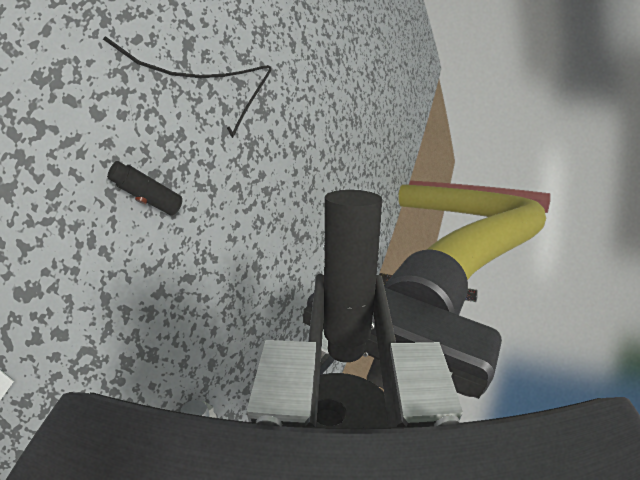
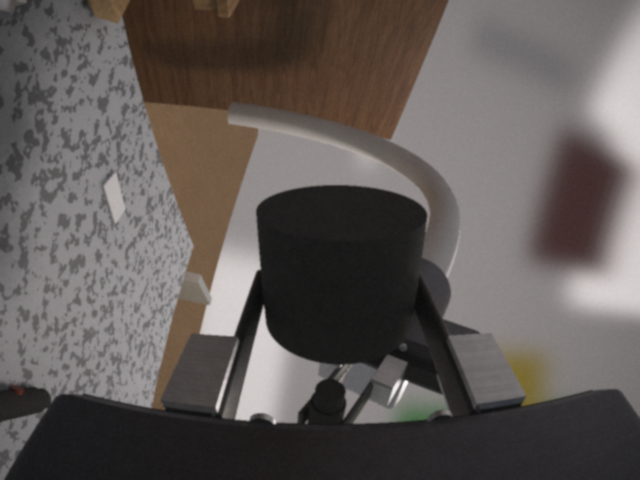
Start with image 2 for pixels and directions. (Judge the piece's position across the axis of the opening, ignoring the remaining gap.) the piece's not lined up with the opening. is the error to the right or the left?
to the right
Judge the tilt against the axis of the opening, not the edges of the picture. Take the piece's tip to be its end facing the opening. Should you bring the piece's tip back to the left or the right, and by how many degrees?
The left, 5°
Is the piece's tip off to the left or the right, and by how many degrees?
The right, 5°
